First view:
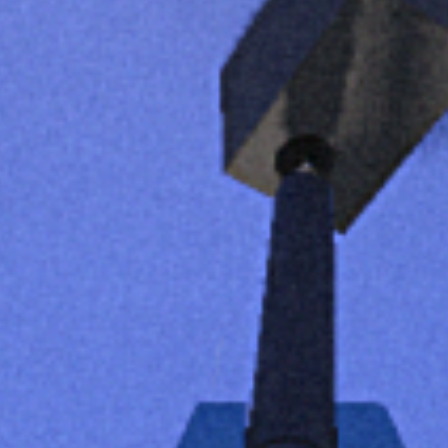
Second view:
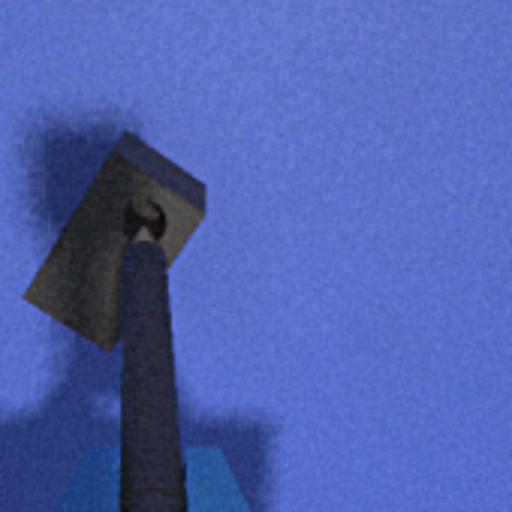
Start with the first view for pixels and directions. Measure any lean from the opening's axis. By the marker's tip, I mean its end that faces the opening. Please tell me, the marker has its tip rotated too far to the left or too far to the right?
Too far to the right.
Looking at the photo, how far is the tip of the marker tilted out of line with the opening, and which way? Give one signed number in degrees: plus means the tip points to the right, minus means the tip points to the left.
3°
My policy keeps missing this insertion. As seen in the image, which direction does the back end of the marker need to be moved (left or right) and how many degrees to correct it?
Right, 3 degrees
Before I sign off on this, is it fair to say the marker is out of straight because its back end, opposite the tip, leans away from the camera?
No
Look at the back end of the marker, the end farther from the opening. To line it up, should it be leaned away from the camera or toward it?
Away
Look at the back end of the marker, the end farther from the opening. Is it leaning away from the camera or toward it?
Toward it
